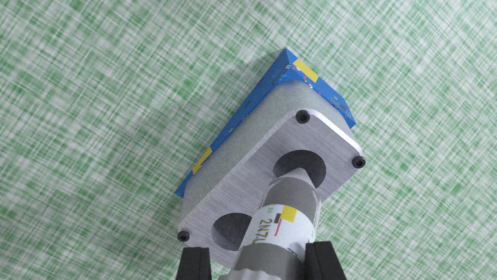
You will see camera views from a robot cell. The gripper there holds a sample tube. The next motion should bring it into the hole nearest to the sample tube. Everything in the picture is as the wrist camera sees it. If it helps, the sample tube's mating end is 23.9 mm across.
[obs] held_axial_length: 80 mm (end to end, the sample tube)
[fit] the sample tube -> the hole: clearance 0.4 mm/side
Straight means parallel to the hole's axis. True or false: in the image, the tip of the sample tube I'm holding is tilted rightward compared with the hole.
True
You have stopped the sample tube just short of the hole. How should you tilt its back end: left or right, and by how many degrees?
Right, 17.6°
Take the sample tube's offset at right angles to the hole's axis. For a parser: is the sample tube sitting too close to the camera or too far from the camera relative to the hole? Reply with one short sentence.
It is too close to the camera.
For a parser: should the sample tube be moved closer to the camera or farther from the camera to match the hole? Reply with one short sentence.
It should be moved farther from the camera.
